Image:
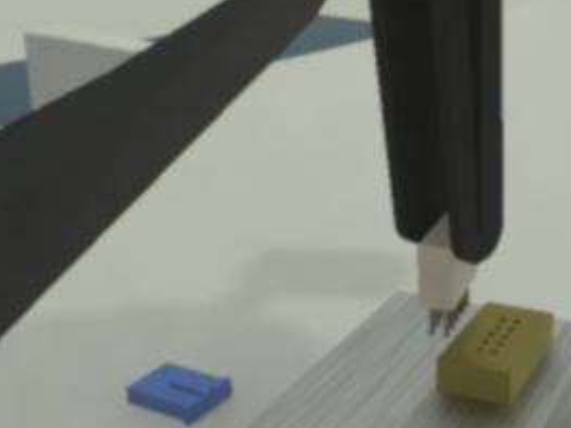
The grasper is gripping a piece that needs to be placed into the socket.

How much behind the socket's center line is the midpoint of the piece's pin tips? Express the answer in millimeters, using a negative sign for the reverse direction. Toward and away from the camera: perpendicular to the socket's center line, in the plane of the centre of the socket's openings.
4.5
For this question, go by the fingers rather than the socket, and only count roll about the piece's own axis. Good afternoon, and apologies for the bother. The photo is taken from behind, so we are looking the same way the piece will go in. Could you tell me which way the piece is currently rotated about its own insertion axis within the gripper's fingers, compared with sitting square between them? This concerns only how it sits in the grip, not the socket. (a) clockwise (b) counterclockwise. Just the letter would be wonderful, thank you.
b
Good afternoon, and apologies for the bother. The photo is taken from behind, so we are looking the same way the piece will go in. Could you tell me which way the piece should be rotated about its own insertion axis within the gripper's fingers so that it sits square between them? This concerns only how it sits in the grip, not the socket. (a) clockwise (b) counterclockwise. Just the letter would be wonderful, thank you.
a
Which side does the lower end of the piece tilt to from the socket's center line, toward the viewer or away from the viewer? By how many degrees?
2° away
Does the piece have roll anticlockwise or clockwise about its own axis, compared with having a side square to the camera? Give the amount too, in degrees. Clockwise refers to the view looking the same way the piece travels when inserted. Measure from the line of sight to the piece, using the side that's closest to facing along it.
20° clockwise
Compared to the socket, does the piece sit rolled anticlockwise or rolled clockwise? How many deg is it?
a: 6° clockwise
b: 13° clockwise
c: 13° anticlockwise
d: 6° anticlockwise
d
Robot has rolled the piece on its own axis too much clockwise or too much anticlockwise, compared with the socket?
anticlockwise
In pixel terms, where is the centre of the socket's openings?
[497, 334]
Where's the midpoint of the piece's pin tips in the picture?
[449, 319]
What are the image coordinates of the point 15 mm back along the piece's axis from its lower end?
[448, 261]
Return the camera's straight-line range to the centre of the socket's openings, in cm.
21.4 cm
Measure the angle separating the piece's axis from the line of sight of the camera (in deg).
59
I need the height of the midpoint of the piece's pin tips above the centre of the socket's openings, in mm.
2.0
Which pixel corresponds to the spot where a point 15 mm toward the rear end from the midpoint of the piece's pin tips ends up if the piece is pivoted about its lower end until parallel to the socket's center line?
[449, 260]
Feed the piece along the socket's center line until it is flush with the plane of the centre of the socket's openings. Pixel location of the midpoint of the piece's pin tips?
[449, 327]
